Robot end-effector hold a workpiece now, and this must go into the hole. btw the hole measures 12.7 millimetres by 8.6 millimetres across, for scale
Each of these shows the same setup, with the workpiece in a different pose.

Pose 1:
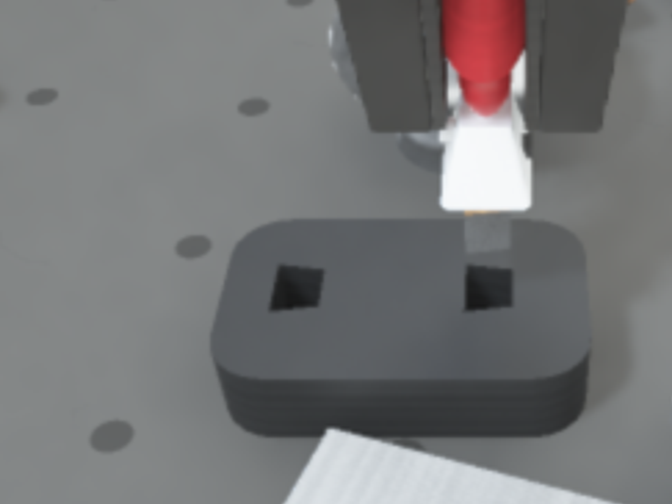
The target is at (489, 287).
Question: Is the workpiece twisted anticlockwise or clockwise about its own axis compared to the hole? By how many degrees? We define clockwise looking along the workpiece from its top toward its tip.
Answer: 0°

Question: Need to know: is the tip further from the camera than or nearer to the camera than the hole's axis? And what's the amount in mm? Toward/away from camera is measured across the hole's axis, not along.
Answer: 0.0 mm

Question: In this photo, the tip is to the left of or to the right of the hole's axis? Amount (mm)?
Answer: 0.0 mm

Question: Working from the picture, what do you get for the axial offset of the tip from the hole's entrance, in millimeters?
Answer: 12.1

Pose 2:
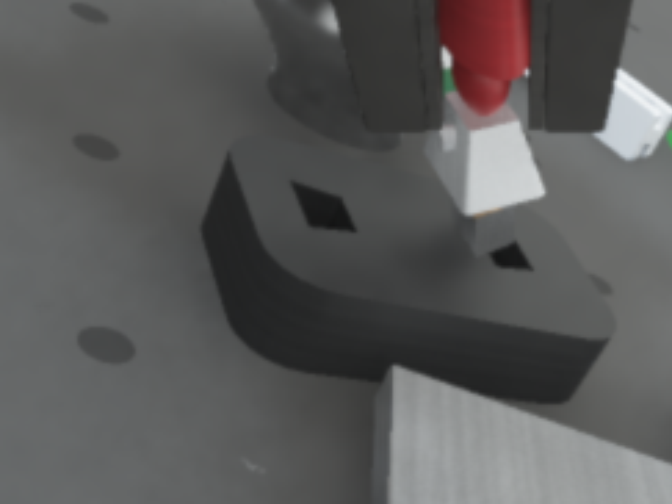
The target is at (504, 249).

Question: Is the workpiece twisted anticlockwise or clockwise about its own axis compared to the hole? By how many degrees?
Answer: 2° anticlockwise

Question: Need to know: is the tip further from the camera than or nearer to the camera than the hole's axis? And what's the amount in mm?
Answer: 3.1 mm nearer

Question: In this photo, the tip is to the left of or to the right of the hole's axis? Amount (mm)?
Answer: 4.3 mm left

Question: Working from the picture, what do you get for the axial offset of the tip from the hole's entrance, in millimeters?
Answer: 2.1

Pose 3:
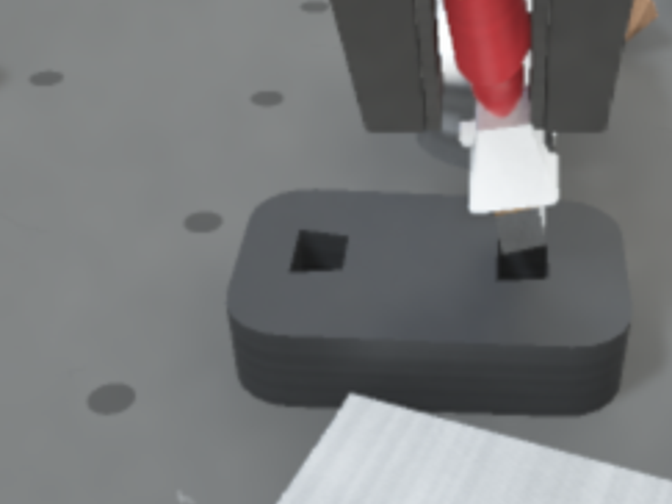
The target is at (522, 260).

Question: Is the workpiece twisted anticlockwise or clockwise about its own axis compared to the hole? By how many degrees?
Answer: 1° clockwise

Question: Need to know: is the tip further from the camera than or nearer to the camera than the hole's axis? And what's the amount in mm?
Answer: 4.0 mm further

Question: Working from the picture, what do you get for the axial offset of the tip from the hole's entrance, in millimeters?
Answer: 3.2

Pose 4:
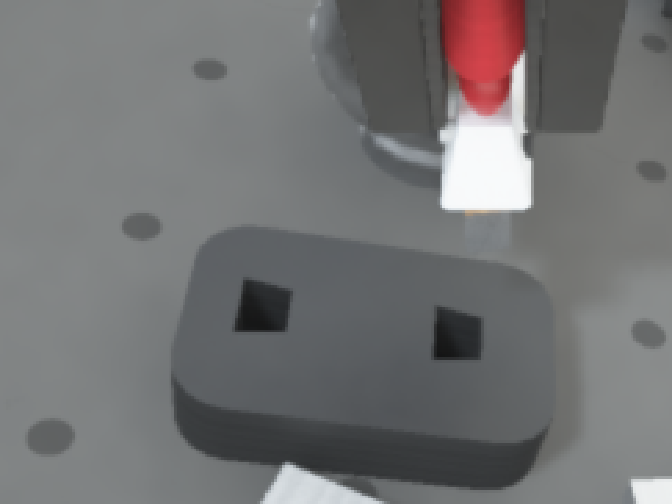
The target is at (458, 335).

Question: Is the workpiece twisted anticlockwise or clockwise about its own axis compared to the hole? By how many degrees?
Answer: 0°

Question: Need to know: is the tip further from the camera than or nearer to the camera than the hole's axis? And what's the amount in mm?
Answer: 8.0 mm further

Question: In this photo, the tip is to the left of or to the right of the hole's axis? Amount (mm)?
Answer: 0.6 mm right

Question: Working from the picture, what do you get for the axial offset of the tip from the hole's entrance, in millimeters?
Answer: 17.8

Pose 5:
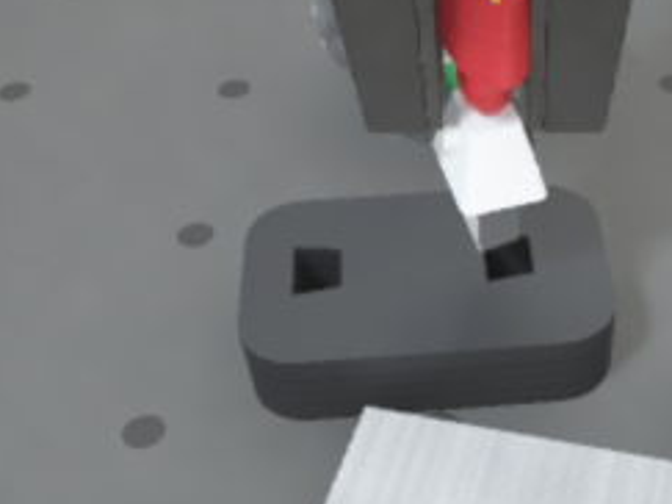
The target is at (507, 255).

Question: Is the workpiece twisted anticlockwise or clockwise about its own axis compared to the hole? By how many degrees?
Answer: 12° anticlockwise

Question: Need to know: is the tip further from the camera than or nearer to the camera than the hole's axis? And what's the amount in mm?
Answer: 3.6 mm nearer

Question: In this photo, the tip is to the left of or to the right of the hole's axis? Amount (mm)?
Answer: 2.9 mm left

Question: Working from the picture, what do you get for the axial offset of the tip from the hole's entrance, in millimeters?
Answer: 9.7

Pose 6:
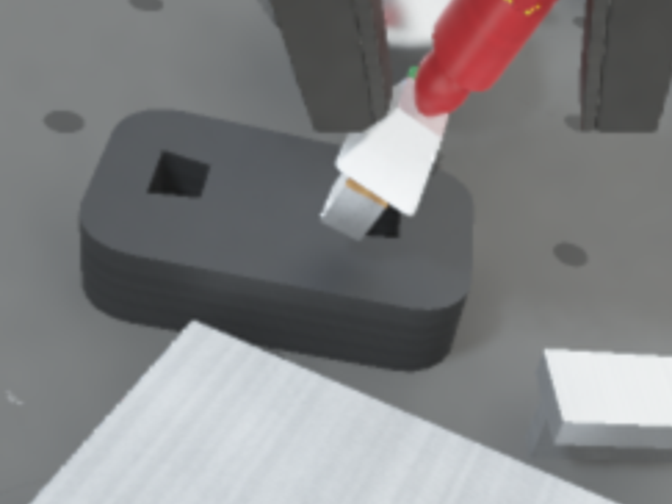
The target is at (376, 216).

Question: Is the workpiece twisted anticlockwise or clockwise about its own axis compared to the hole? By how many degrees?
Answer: 7° clockwise

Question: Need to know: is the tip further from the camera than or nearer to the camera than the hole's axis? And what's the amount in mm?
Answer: 11.0 mm nearer

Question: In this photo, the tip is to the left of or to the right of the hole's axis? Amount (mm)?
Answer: 5.3 mm left

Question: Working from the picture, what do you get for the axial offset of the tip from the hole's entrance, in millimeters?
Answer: 6.9

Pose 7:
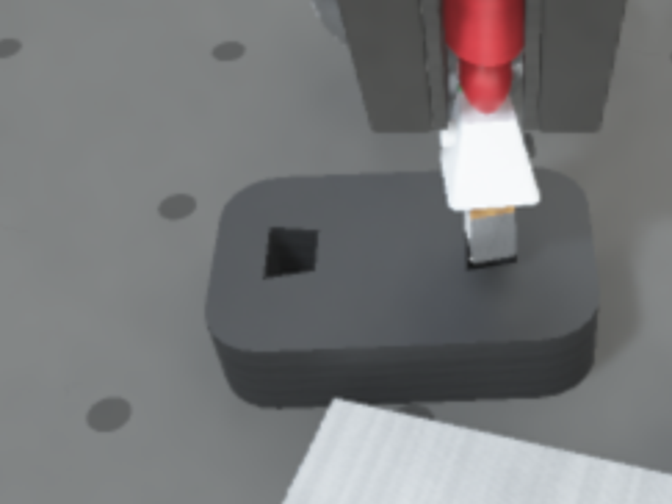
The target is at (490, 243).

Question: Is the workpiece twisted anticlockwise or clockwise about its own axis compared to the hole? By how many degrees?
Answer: 5° anticlockwise

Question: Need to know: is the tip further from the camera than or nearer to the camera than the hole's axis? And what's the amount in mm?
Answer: 3.4 mm nearer

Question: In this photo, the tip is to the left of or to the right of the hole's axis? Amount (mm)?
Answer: 0.0 mm

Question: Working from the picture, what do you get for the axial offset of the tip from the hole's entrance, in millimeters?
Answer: 3.1

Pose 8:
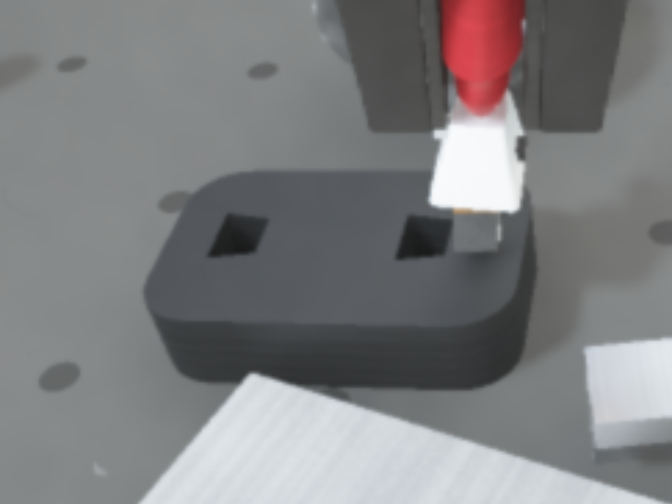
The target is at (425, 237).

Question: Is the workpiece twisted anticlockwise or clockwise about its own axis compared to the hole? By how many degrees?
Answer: 3° anticlockwise

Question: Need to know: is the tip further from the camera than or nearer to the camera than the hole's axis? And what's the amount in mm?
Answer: 4.9 mm nearer

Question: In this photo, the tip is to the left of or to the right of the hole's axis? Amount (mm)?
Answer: 9.0 mm right

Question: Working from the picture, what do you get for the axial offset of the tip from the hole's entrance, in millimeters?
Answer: 2.8
